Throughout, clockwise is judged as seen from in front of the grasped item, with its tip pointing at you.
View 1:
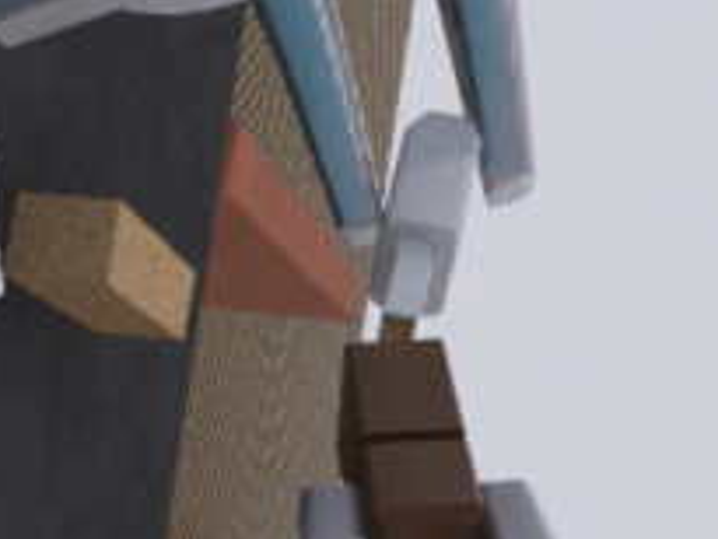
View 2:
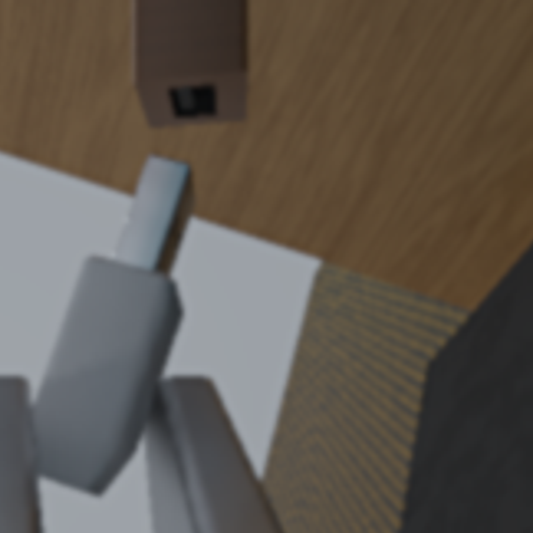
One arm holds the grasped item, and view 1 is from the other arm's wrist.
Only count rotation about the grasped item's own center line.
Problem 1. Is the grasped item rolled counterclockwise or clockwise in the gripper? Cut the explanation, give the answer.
Clockwise
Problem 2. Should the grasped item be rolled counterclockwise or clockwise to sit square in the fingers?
Counterclockwise
